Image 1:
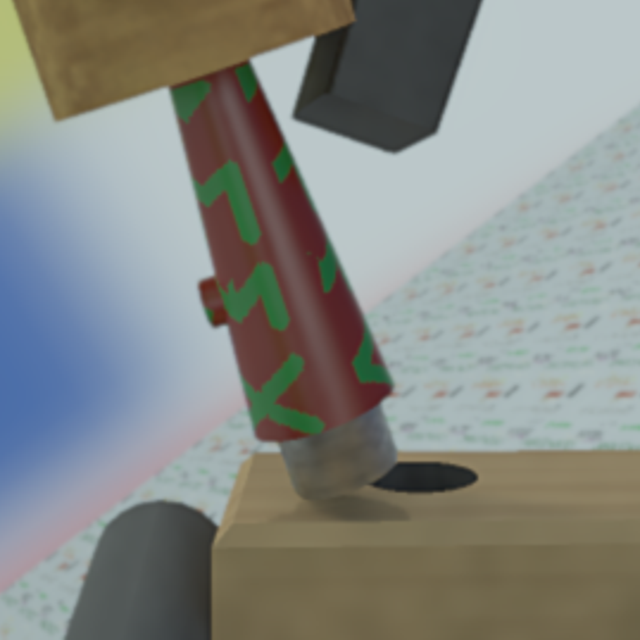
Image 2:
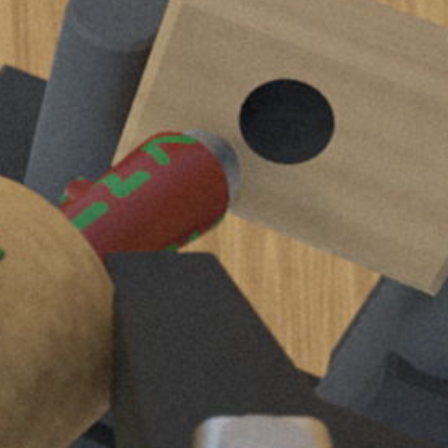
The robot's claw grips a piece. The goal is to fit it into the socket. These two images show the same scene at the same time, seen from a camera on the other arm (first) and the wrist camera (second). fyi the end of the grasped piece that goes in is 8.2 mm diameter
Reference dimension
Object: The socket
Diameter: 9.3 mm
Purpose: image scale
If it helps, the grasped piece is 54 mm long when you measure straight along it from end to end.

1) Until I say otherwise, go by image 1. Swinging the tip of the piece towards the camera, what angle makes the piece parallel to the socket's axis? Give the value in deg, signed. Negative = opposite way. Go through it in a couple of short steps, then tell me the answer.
If it were straight, the piece would be seen about 75° from end-on
It's seen about 72° from end-on
Its rear end leans 75 - 72 = 3° nearer to the camera, so its tip points further from the camera
So: 3

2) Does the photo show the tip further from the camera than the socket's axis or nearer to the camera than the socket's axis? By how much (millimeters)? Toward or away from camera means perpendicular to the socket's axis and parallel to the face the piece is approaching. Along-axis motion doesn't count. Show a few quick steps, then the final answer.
Image 1: tip at (347,475), socket at (419,476)
Image 2: tip at (205,165), socket at (286,122)
Let g be the gap along the axis, d the offset away from image 1's camera, and s the offset to the right in image 1
s ≈ -5.5 mm
In image 1 it looks 0.1 mm out along the axis: 0.96 g + 0.26 d + 0.01 s = 0.1
In image 2 it looks 6.3 mm out along the axis: 0.43 g - 0.9 d + 0.11 s = 6.3
Solving: g = 2.0 mm, d = -6.7 mm
So: 6.7 mm nearer

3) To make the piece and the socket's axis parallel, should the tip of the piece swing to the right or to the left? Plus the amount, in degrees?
19° left

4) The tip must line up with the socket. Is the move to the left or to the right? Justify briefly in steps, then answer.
Tip at (347,475), socket at (419,476)
Gap along the axis ≈ 2.0 mm
Pushed straight in, it lands at (347,502)
Its miss has a component of 71.9 px to the left
Scale that way ≈ 13.0 px/mm
Offset = 71.9 / 13.0 = 5.5 mm
So: Right
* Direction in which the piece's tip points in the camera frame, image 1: [0.32, 0.95, 0.05]
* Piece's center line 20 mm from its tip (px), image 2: (92,245)
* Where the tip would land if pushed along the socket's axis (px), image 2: (209,157)
